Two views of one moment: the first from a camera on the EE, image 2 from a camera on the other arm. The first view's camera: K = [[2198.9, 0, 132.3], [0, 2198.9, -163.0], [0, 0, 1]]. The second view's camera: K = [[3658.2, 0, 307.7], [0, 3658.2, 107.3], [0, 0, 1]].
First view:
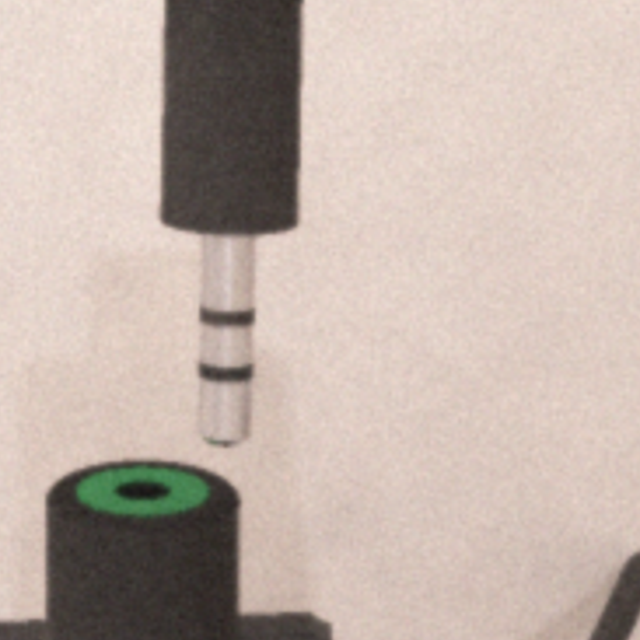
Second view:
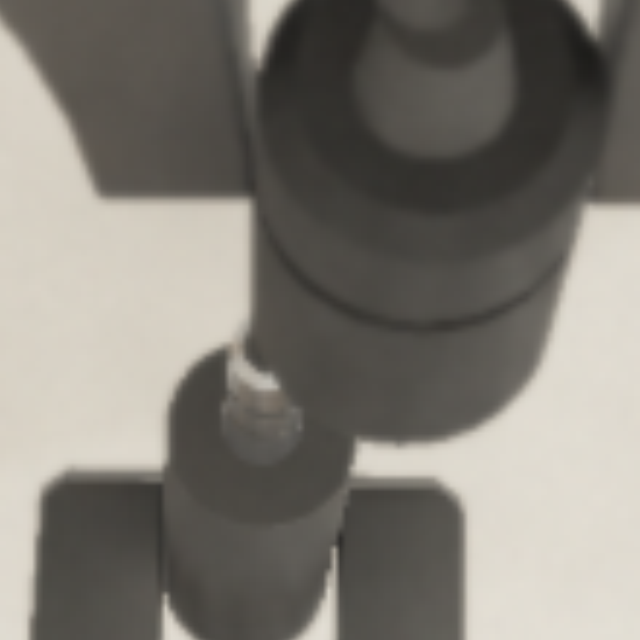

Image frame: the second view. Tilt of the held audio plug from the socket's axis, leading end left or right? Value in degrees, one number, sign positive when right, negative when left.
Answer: 1

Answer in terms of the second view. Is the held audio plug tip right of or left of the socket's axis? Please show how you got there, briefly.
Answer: Leading end at (271, 347), socket at (401, 302)
Gap along the axis ≈ 3.7 mm
Pushed straight in, it lands at (272, 319)
Its miss has a component of 126.0 px left
Scale that way ≈ 24.42 px/mm
Offset = 126.0 / 24.42 = 5.2 mm
So: Left

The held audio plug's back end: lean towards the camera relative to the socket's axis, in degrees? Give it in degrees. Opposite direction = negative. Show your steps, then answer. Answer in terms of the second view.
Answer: Leading end at (271, 347)
50 mm back along its center line: (243, 594)
If it were straight, that would be at (257, 630)
The difference has a component of 33.6 px away from the camera
At about 17.95 px/mm, that's 33.6 / 17.95 = 1.9 mm
Its back end leans asin(1.9 / 50) = 2° that way, so its leading end points towards the camera
So: -2

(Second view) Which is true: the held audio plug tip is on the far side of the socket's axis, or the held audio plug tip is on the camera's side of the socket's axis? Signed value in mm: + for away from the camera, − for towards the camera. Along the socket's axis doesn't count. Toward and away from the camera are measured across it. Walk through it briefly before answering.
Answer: The second view: leading end at (271, 347), socket at (401, 302)
The first view: leading end at (224, 441), socket at (142, 491)
Let g be the gap along the axis, d the offset away from the second view's camera, and s the offset to the right in the second view
s ≈ -5.2 mm
In the second view it looks 2.7 mm out along the axis: 0.32 g - 0.94 d - 0.05 s = 2.7
In the first view it looks 3.1 mm out along the axis: 0.94 g + 0.34 d - 0.01 s = 3.1
Solving: g = 3.7 mm, d = -1.3 mm
So: -1.3
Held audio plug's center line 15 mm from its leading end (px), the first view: (229, 206)
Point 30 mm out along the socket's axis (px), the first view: (143, 27)
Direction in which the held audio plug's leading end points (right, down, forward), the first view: [-0.02, 1.00, 0.02]
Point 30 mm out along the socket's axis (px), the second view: (371, 500)
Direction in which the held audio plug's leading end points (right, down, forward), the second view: [0.04, -0.33, -0.94]
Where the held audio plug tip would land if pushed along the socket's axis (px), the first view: (224, 497)

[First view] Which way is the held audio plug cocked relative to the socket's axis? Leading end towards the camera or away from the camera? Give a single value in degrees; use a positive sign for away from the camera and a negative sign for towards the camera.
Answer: -2

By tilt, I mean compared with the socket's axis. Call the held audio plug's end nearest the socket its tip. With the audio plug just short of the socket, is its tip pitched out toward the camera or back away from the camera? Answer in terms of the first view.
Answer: Out toward the camera

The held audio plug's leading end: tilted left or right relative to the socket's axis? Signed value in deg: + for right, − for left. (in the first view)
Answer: -1

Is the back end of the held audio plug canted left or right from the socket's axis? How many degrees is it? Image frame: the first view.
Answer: 1 deg right
